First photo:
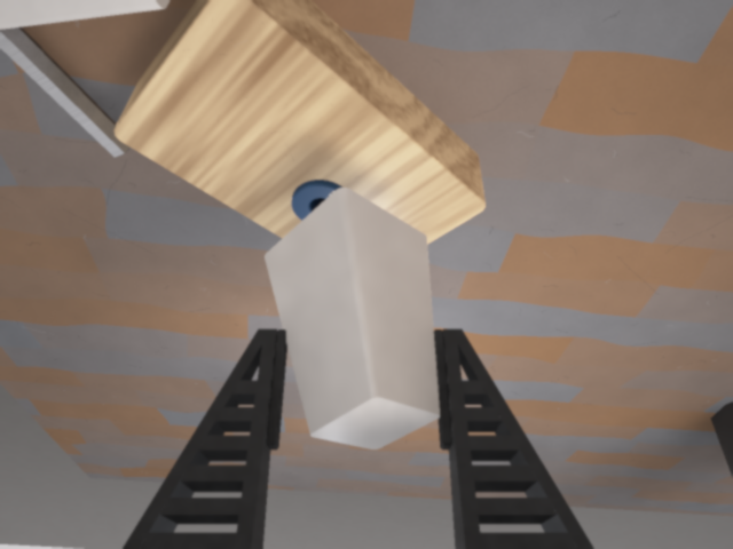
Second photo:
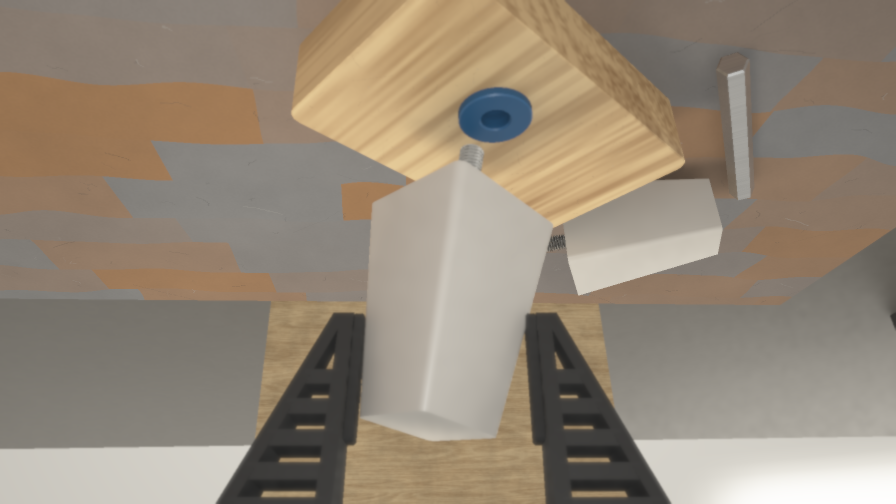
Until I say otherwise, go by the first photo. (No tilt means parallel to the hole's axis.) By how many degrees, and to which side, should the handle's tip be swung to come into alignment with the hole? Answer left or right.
10.0 degrees, right

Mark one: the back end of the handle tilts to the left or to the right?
right

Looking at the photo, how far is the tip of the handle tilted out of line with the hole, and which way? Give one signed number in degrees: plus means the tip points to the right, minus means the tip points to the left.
-10.0°

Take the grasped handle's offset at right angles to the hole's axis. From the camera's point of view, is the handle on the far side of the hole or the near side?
The near side

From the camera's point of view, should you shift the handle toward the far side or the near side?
The far side

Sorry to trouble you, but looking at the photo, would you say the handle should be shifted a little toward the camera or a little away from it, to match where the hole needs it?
away

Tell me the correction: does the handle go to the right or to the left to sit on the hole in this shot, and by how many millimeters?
To the left, 4.5 millimeters

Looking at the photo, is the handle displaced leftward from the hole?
No

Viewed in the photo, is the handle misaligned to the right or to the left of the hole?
Right
